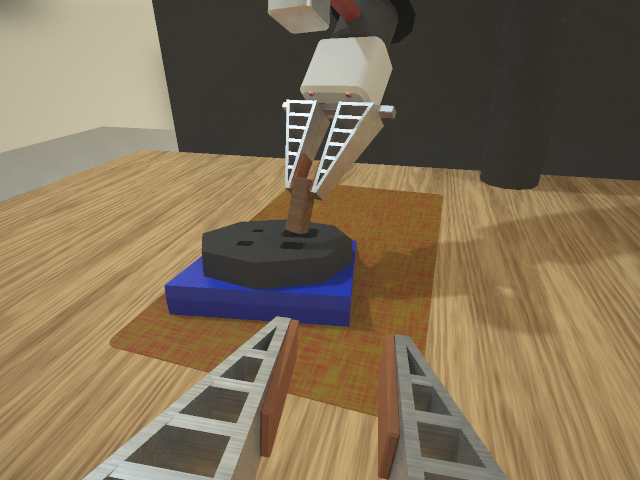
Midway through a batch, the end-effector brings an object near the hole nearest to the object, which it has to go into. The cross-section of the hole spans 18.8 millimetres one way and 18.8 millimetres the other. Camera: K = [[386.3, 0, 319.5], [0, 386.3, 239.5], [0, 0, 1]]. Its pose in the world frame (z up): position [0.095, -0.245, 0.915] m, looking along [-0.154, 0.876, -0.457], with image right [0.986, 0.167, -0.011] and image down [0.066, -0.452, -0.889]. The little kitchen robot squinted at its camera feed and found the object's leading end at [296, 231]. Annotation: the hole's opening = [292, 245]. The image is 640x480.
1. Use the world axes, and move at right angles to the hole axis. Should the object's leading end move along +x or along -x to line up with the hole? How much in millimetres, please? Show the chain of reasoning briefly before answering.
Move right ≈ -3.5 mm, along [0.97, 0.23, -0.03]
Move to the far side ≈ 0.2 mm, along [-0.23, 0.96, -0.18]
x: -3.5 × 0.97 + 0.2 × -0.23 = -3.4 mm
=> 3.4 mm -x
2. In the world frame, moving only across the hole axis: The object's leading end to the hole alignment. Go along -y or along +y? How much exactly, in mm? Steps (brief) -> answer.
Move right ≈ -3.5 mm, along [0.97, 0.23, -0.03]
Move to the far side ≈ 0.2 mm, along [-0.23, 0.96, -0.18]
y: -3.5 × 0.23 + 0.2 × 0.96 = -0.6 mm
=> 0.6 mm -y
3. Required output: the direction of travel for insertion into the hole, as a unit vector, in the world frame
[0.01, -0.18, -0.98]
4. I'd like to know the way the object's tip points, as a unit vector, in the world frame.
[-0.15, -0.30, -0.94]
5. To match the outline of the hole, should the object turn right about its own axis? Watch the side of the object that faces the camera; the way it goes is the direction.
yes
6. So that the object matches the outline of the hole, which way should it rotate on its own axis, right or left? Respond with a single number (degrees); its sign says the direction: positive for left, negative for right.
-23
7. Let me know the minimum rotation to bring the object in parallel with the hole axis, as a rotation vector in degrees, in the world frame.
[7, -9, 2]
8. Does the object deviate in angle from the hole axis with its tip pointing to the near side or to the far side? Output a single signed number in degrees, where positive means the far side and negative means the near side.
-5
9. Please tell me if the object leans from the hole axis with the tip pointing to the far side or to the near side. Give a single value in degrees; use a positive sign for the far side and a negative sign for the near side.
-5
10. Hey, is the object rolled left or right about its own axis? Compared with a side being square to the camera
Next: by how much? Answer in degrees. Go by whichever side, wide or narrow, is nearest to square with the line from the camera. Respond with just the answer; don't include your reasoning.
31 degrees left
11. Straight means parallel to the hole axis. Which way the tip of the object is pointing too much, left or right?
It points too much to the left.
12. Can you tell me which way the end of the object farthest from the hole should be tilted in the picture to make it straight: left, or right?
Left
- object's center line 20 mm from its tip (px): [301, 207]
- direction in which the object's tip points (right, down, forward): [-0.19, 0.96, 0.19]
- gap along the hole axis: 11.7 mm
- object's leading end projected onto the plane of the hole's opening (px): [296, 245]
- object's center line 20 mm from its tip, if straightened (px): [296, 207]
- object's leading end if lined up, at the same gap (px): [292, 231]
